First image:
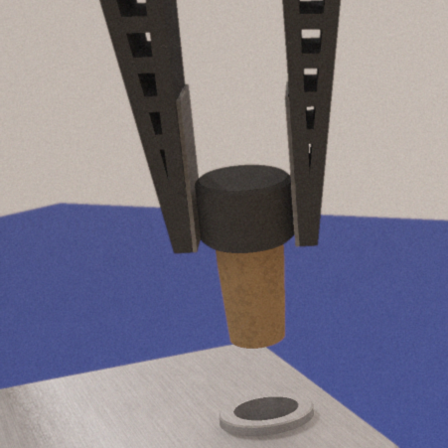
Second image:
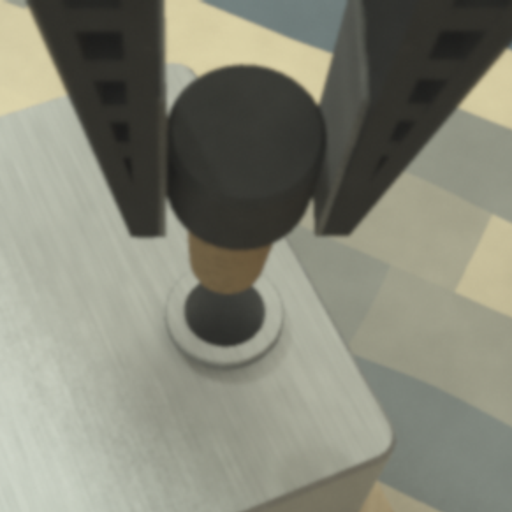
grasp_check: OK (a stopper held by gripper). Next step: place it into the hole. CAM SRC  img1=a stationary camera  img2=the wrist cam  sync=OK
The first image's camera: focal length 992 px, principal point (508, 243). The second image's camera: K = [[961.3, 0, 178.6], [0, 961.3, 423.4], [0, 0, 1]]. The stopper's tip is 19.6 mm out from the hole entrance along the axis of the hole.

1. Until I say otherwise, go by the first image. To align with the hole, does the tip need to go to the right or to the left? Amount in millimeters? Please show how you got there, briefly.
Tip at (257, 336), hole at (266, 408)
Gap along the axis ≈ 19.6 mm
Pushed straight in, it lands at (263, 409)
Its miss has a component of 2.6 px to the left
Scale that way ≈ 4.03 px/mm
Offset = 2.6 / 4.03 = 0.6 mm
Answer: 0.6 mm right

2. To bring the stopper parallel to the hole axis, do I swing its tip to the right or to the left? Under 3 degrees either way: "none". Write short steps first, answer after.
Tip at (257, 336)
30 mm back along its center line: (247, 224)
If it were straight, that would be at (248, 219)
The difference has a component of 0.7 px to the left
At about 4.25 px/mm, that's 0.7 / 4.25 = 0.2 mm
Its tail end leans asin(0.2 / 30) = 0° that way
Answer: none

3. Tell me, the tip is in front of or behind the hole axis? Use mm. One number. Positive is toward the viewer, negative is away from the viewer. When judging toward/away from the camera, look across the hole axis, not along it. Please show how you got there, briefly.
The first image: tip at (257, 336), hole at (266, 408)
The second image: tip at (227, 258), hole at (224, 310)
Let g be the gap along the axis, d the offset away from the first image's camera, and s the offset to the right in the first image
s ≈ -0.6 mm
In the first image it looks 18.1 mm out along the axis: 0.93 g + 0.36 d = 18.1
In the second image it looks 9.3 mm out along the axis: 0.51 g + 0.84 d + 0.17 s = 9.3
Solving: g = 19.8 mm, d = -0.8 mm
Answer: 0.8

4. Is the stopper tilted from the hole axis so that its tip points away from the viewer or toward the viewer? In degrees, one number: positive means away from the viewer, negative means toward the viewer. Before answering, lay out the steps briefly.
Tip at (257, 336)
30 mm back along its center line: (247, 224)
If it were straight, that would be at (248, 219)
The difference has a component of 3.6 px toward the viewer
At about 0.74 px/mm, that's 3.6 / 0.74 = 4.9 mm
Its tail end leans asin(4.9 / 30) = 9° that way, so its tip points away from the viewer
Answer: 9
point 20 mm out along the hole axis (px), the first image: (260, 333)
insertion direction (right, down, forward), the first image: [0.03, 0.98, 0.21]
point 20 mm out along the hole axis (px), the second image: (230, 253)
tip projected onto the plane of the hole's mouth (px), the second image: (221, 313)
